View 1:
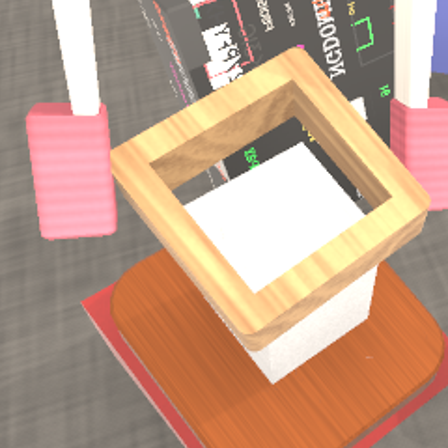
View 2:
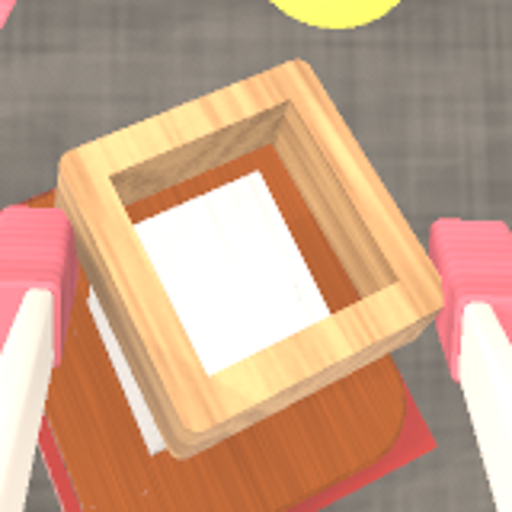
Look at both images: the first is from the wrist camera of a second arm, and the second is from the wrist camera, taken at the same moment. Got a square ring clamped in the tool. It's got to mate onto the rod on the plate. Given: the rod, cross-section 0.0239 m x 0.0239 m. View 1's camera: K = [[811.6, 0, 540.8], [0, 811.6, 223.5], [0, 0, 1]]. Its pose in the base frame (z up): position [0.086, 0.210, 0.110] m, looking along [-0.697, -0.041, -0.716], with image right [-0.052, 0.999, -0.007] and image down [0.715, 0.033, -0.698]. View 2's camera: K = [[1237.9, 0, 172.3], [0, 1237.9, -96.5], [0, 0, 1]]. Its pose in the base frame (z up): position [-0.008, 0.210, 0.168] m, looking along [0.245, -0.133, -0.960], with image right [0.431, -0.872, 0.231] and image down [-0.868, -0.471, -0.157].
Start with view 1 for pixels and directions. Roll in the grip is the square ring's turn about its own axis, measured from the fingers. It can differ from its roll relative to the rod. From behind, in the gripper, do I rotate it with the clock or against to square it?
with
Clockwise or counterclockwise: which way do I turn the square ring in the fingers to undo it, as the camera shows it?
clockwise
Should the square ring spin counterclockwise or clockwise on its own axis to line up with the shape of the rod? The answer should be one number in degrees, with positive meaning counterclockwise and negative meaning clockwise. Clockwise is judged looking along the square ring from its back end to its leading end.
-1
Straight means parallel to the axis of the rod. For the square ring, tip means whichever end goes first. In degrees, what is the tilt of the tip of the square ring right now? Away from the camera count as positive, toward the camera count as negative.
+8°
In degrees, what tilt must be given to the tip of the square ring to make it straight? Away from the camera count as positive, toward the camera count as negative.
-8°
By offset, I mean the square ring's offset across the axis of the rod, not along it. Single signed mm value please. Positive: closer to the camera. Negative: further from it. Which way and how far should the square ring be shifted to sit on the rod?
-1.6
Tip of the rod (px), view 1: [284, 222]
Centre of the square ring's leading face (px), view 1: [278, 210]
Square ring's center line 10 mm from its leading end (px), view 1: [275, 186]
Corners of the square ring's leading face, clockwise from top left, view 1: [118, 190], [300, 82], [425, 229], [252, 356]
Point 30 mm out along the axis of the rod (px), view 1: [281, 123]
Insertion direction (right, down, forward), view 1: [-0.25, 0.47, 0.85]
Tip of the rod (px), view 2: [218, 290]
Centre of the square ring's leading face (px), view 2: [234, 266]
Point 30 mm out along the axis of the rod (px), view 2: [250, 230]
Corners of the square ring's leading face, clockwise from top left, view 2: [50, 199], [284, 101], [424, 335], [174, 465]
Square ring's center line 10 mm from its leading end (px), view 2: [248, 235]
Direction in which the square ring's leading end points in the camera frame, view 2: [-0.13, 0.59, 0.80]
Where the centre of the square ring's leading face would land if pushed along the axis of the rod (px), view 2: [227, 279]
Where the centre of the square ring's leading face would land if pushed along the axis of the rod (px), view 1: [279, 230]
